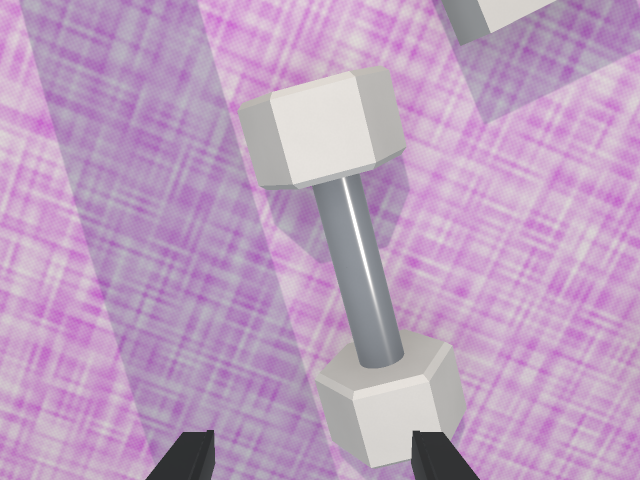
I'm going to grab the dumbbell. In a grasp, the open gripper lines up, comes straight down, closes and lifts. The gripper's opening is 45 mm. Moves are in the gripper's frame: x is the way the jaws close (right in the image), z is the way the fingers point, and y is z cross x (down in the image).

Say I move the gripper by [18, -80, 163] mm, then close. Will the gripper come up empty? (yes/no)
yes

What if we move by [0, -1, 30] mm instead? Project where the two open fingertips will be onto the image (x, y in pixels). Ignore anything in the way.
[232, 382] and [394, 382]
